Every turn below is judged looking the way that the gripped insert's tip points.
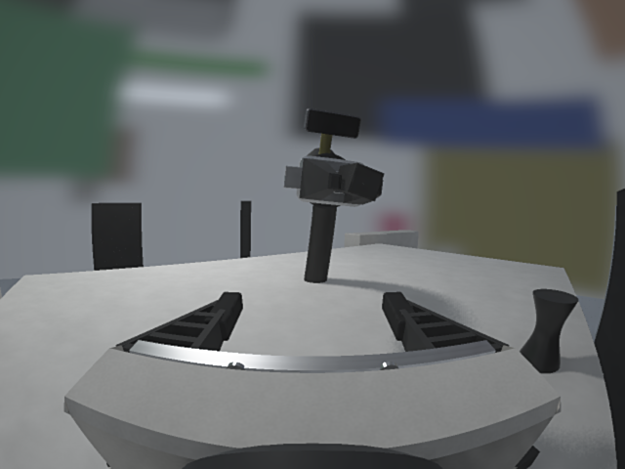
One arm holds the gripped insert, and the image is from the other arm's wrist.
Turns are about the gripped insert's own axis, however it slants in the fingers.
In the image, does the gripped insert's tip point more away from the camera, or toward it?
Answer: Toward
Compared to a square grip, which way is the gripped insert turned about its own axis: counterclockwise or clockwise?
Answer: Counterclockwise
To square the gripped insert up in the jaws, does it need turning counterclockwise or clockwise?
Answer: Clockwise
